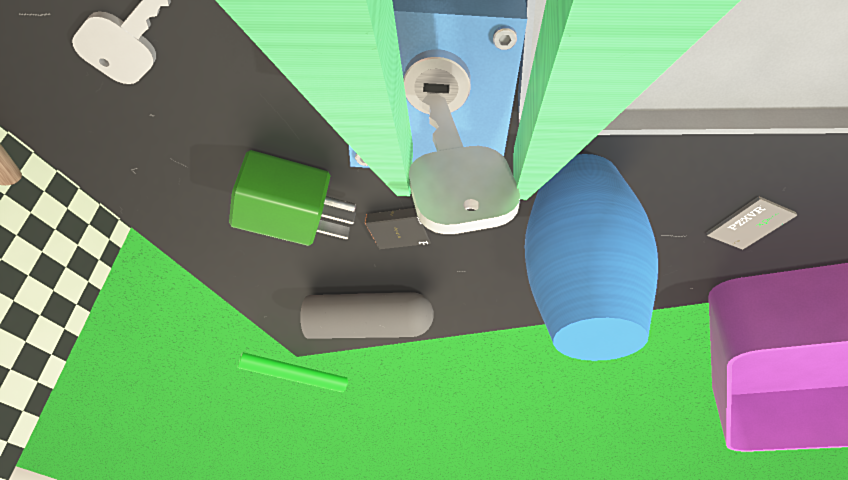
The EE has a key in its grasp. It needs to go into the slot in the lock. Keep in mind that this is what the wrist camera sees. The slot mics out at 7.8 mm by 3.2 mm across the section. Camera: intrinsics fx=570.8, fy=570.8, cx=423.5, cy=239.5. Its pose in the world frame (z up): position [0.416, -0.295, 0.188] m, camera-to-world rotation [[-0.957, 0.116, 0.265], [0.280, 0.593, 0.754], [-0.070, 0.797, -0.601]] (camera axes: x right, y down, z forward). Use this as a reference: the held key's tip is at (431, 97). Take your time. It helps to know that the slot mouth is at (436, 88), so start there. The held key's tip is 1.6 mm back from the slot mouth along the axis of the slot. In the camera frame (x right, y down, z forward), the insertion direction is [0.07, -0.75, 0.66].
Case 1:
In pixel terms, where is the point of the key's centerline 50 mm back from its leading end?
(474, 220)
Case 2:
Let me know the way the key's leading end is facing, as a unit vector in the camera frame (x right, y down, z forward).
[-0.21, -0.76, 0.62]
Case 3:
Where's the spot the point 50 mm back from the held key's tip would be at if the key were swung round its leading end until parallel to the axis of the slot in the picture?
(418, 218)
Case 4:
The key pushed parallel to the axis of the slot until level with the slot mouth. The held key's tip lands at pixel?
(431, 94)
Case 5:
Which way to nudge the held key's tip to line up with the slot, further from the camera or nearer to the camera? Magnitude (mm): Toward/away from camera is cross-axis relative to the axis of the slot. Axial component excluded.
nearer, 2.2 mm
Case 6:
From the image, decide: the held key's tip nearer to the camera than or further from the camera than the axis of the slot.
further
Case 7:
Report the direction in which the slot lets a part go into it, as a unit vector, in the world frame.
[0.02, 0.07, -1.00]
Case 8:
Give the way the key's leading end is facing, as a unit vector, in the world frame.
[0.27, -0.04, -0.96]
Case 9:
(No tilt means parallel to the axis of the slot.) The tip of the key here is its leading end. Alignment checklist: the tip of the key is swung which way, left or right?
left
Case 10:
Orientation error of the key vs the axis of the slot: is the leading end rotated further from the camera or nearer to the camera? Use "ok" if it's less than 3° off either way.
ok
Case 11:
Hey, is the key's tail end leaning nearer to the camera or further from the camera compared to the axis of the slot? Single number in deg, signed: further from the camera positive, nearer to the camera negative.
+1.0
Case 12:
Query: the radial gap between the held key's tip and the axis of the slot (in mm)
2.5 mm
